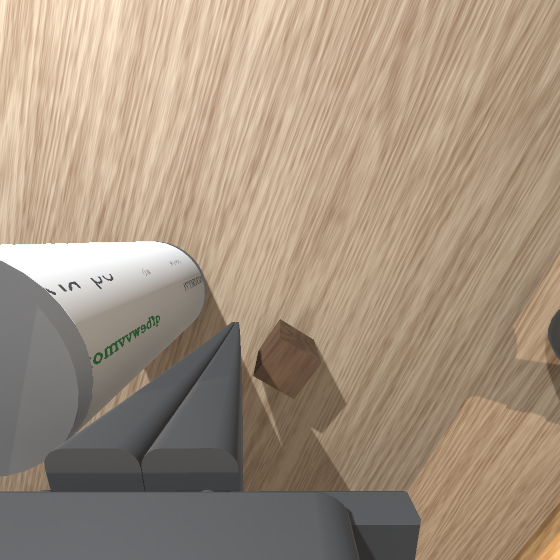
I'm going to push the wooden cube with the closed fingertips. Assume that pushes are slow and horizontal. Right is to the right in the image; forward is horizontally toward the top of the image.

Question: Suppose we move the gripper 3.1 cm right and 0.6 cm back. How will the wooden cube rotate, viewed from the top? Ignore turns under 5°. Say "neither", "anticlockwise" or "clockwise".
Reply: clockwise
